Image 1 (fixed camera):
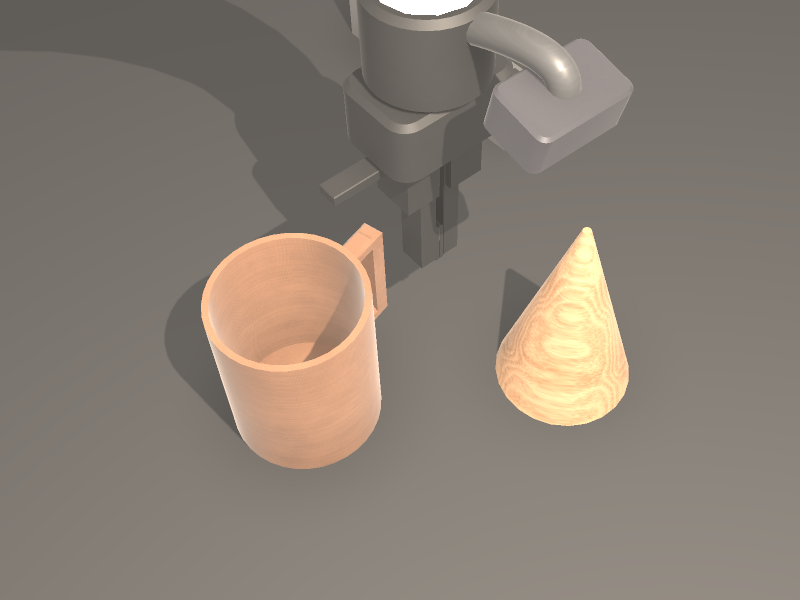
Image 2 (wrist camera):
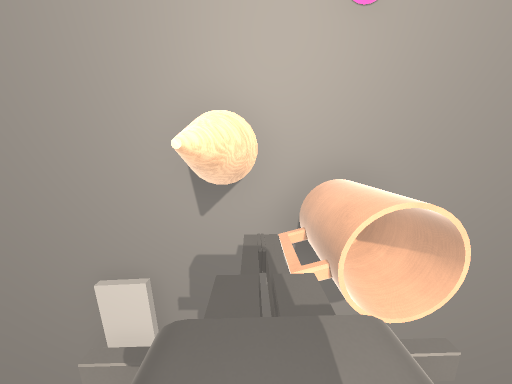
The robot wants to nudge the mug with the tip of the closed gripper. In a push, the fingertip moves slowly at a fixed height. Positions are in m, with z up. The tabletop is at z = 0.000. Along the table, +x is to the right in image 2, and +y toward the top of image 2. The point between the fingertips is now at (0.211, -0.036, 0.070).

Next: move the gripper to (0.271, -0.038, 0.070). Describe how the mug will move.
It slides along with almost no turn.

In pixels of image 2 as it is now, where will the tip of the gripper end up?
(336, 244)

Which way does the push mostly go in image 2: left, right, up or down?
right

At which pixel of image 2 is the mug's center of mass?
(349, 232)

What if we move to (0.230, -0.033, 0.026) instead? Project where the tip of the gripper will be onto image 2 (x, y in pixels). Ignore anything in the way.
(277, 220)

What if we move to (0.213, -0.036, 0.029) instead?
(260, 224)

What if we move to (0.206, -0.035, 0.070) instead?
(254, 242)

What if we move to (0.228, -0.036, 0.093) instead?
(286, 258)

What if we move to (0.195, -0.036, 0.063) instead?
(240, 239)

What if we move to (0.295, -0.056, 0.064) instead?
(359, 261)

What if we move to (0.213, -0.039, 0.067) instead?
(262, 244)

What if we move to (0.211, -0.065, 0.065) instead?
(260, 273)
